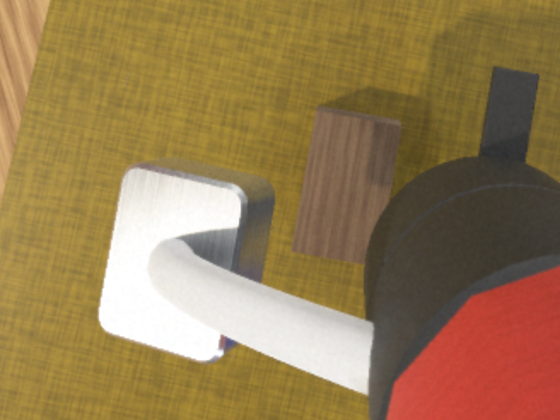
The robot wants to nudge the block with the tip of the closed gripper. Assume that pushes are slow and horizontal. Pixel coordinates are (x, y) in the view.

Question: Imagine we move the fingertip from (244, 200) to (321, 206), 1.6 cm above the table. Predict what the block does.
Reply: It slides, and turns counterclockwise by about 10° (seen from above).
